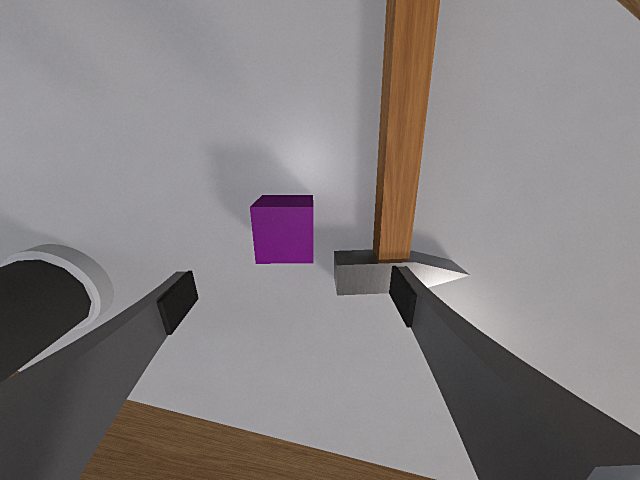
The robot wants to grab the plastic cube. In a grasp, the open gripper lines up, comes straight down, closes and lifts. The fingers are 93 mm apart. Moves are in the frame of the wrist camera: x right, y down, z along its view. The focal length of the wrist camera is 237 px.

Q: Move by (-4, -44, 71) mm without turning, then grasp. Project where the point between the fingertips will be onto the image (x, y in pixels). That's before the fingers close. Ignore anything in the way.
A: (299, 209)

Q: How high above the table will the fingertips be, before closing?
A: 40 mm

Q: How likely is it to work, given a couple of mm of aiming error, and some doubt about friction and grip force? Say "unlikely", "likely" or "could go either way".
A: likely
